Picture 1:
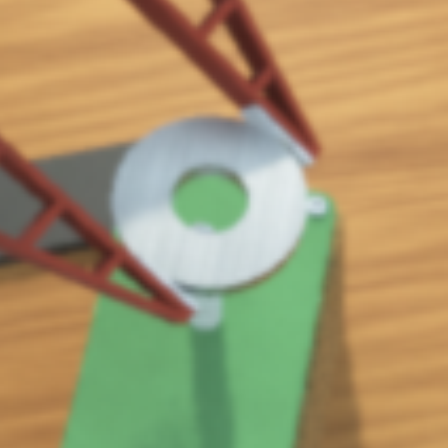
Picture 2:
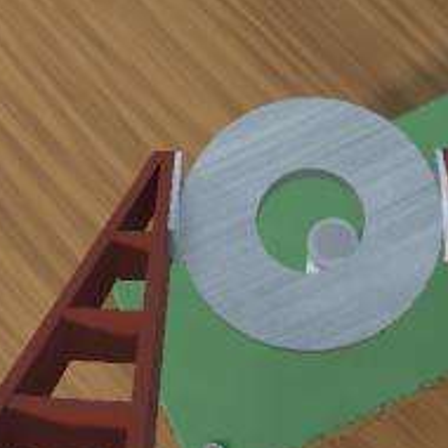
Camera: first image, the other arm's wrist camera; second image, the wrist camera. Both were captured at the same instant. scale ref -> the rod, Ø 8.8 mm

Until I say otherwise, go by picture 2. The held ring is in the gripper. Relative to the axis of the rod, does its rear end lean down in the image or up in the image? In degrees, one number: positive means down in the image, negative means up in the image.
0
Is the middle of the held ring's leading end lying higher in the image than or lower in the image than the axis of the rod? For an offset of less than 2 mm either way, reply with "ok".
ok
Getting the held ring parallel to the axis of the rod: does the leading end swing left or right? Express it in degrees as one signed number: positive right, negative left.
-1
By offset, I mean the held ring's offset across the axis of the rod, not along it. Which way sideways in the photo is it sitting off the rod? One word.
left
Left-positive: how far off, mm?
4 mm
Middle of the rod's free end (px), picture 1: (200, 239)
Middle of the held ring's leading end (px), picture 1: (210, 210)
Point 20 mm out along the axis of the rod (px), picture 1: (197, 199)
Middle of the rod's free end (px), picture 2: (333, 240)
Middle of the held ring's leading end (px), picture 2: (310, 227)
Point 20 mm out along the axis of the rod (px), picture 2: (336, 211)
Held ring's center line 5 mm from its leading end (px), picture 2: (310, 220)
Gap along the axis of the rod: 9 mm
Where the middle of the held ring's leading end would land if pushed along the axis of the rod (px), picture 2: (310, 239)
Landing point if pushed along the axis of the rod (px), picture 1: (211, 227)
